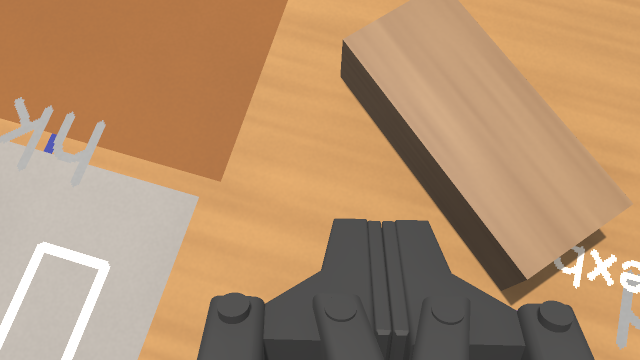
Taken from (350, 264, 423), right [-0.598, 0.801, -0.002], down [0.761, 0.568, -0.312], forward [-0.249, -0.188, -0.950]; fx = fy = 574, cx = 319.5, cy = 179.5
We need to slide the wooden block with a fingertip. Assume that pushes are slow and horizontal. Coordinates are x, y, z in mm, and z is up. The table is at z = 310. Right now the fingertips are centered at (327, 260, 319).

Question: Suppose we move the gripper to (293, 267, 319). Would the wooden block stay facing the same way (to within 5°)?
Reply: No.

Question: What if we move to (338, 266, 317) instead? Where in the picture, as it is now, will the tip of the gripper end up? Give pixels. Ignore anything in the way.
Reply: (368, 318)
